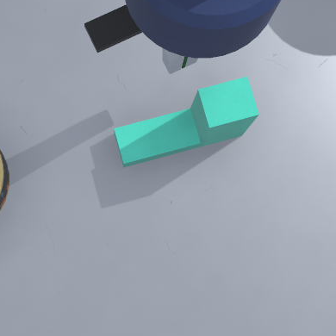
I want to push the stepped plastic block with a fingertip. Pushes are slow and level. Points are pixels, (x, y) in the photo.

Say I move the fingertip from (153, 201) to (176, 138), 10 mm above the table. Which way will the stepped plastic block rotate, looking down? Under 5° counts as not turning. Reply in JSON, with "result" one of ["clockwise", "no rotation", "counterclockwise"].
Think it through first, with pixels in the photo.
In the photo, it goes mostly up.
The center of mass is at (201, 121). Projected to the push's height, it's at (198, 126).
The push's line passes left of the center of mass.
Pushing up, left of the center of mass, turns it clockwise.
Answer: {"result": "clockwise"}
